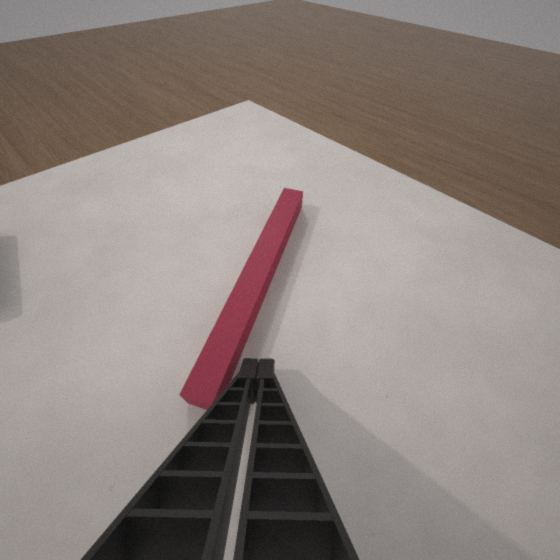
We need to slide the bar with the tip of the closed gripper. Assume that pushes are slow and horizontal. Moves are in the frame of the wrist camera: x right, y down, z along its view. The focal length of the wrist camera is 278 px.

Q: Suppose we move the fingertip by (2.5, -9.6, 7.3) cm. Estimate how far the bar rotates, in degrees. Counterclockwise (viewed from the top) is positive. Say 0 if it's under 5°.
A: 0

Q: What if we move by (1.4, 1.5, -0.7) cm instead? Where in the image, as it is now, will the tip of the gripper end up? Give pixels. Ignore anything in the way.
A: (285, 404)

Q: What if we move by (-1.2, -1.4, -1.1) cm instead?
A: (233, 347)

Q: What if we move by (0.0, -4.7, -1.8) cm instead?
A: (255, 281)

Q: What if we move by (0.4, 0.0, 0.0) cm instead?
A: (265, 370)
